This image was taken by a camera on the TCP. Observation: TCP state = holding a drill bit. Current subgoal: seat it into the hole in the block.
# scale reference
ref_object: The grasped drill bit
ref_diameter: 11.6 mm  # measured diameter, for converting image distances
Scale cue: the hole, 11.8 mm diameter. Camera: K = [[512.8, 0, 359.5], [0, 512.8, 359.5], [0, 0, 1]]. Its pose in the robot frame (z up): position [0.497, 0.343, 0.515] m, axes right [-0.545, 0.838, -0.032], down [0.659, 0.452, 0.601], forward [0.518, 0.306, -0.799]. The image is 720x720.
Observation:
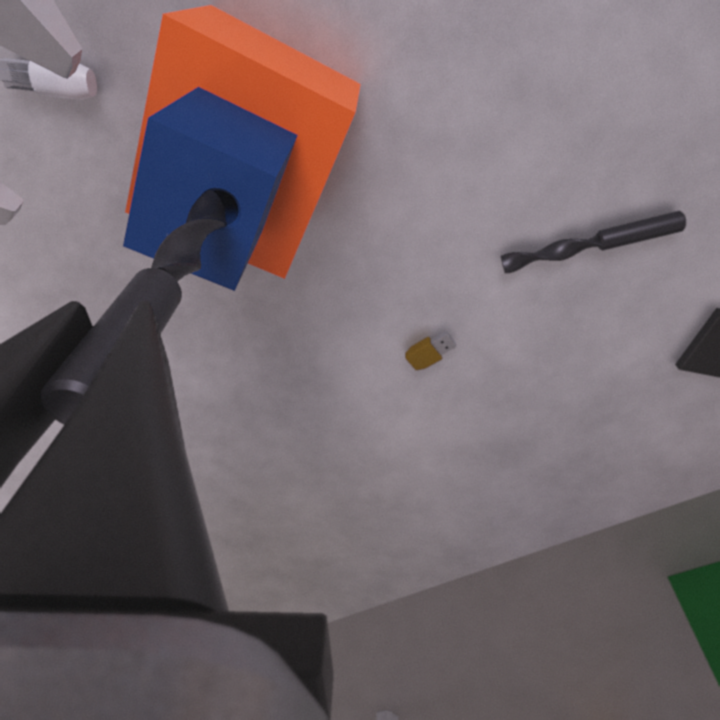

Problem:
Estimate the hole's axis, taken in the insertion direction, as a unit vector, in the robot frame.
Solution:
[0.00, 0.00, -1.00]

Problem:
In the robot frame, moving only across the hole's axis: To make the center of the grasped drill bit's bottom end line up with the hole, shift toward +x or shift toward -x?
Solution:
+x

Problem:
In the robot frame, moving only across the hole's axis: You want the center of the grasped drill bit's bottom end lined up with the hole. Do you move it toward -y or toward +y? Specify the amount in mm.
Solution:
+y, 1 mm

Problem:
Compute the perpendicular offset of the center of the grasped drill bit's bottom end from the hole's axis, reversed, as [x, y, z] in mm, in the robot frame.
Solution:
[0.7, 1.2, 0.0]

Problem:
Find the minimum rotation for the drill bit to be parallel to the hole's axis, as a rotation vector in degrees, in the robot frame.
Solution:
[0, 0, 0]

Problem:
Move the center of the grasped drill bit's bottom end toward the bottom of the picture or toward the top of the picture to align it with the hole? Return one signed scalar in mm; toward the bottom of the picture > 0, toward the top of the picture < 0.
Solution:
+1

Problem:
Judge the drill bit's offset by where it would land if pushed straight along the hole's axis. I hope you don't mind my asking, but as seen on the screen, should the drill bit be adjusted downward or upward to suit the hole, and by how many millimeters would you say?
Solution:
Downward, 1 mm

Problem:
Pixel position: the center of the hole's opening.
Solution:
[219, 209]

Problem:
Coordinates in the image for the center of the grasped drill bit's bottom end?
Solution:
[215, 207]

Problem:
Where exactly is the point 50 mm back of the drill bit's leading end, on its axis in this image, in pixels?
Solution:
[162, 282]

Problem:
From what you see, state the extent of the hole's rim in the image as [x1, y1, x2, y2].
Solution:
[201, 191, 237, 226]

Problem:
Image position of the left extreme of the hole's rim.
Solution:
[201, 209]

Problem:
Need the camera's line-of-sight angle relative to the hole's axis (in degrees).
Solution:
26 degrees

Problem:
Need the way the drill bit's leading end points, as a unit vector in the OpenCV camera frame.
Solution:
[0.03, -0.60, 0.80]

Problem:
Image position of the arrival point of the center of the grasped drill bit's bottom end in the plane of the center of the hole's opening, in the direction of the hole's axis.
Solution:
[217, 205]
